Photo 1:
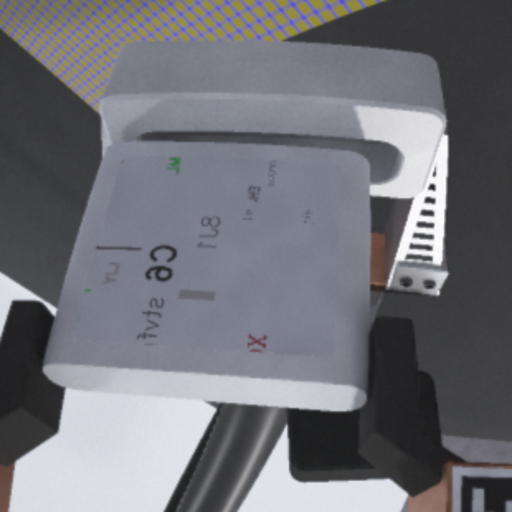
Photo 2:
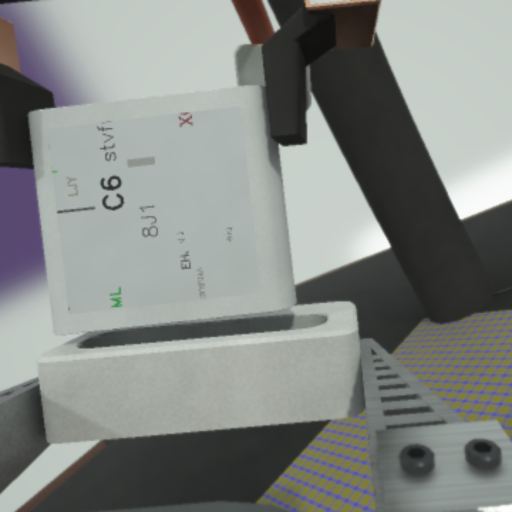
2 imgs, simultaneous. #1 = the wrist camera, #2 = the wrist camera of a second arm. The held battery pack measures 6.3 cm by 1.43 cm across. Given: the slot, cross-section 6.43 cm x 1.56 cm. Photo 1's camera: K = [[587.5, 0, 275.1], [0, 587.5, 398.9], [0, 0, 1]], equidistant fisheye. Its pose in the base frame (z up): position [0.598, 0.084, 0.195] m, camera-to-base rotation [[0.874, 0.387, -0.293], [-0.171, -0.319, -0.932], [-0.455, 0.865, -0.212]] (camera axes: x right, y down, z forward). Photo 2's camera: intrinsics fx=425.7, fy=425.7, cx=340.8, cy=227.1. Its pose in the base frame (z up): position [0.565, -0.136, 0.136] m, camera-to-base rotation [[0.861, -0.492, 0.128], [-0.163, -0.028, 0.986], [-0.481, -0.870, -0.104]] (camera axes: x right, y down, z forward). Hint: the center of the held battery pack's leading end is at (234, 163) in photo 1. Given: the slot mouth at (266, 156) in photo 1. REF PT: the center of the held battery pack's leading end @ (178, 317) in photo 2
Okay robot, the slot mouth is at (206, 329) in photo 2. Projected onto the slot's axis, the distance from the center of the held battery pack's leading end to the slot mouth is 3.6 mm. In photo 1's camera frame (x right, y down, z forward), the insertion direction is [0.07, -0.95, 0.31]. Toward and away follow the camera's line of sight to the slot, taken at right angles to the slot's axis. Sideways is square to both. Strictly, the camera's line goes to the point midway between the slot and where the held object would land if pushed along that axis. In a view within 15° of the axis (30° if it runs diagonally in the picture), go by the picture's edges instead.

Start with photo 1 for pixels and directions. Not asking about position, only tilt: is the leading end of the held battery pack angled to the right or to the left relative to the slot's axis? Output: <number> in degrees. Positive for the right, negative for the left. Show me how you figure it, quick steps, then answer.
Leading end at (234, 163)
50 mm back along its center line: (204, 356)
If it were straight, that would be at (209, 359)
The difference has a component of 5.6 px to the left
At about 5.14 px/mm, that's 5.6 / 5.14 = 1.1 mm
Its tail end leans asin(1.1 / 50) = 1° that way, so its leading end points to the right
Answer: 1
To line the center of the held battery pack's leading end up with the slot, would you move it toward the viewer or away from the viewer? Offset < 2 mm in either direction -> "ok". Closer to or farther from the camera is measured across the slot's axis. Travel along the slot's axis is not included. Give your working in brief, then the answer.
Photo 1: leading end at (234, 163), slot at (266, 156)
Photo 2: leading end at (178, 317), slot at (206, 329)
Let g be the gap along the axis, d the offset away from photo 1's camera, and s the offset to the right in photo 1
s ≈ -7.4 mm
In photo 1 it looks 2.4 mm out along the axis: 0.75 g + 0.67 d + 0.02 s = 2.4
In photo 2 it looks 4.3 mm out along the axis: 0.97 g - 0.21 d - 0.1 s = 4.3
Solving: g = 3.6 mm, d = -0.2 mm
Answer: ok
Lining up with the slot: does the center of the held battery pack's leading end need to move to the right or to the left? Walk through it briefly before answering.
Leading end at (234, 163), slot at (266, 156)
Gap along the axis ≈ 3.6 mm
Pushed straight in, it lands at (236, 152)
Its miss has a component of 31.1 px to the left
Scale that way ≈ 4.21 px/mm
Offset = 31.1 / 4.21 = 7.4 mm
Answer: Right
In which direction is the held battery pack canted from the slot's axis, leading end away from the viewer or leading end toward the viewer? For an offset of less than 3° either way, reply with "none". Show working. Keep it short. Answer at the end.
If it were straight, the held battery pack would be seen about 49° from end-on
It's seen about 47° from end-on
Its tail end leans 49 - 47 = 2° toward the viewer, so its leading end points away from the viewer
Answer: none
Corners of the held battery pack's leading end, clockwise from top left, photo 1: (99, 141), (373, 152), (365, 192), (112, 180)
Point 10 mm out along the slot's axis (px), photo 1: (263, 188)
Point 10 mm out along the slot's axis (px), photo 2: (202, 291)
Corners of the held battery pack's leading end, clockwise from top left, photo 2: (43, 337), (79, 323), (299, 299), (292, 309)
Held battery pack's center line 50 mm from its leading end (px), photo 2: (157, 130)
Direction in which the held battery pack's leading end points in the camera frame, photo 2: [0.11, 0.99, 0.01]
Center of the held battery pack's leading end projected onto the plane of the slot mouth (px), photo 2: (180, 330)
